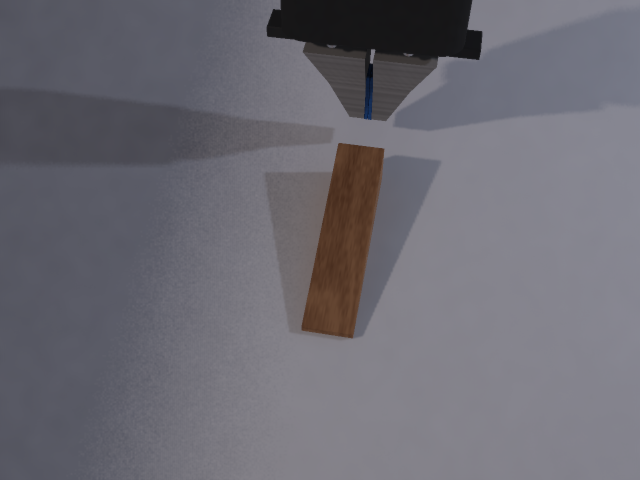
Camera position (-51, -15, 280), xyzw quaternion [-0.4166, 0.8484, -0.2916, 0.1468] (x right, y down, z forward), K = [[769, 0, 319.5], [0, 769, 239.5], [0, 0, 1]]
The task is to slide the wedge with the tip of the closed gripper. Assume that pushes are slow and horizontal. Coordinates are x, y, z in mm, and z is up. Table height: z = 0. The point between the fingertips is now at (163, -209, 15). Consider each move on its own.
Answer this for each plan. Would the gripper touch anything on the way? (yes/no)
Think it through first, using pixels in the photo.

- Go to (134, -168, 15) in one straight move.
Path of the gripper's tip: (369, 112) to (341, 184)
Height above the table: 15 mm to 15 mm
After 24 mm, a finger hits the wedge at (338, 143).
Answer: yes

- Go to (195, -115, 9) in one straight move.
Path of the gripper's tip: (369, 112) to (175, 169)
Height above the table: 15 mm to 9 mm
Nothing is in the way.
Answer: no

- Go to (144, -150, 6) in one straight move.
Path of the gripper's tip: (369, 112) to (297, 202)
Height above the table: 15 mm to 6 mm
After 25 mm, a finger hits the wedge at (341, 143).
Answer: yes

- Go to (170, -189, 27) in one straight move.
Path of the gripper's tip: (369, 112) to (328, 104)
Height above the table: 15 mm to 27 mm
Nothing is in the way.
Answer: no

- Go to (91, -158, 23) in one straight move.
Path of the gripper's tip: (369, 112) to (386, 242)
Height above the table: 15 mm to 23 mm
After 24 mm, a finger hits the wedge at (350, 144).
Answer: yes
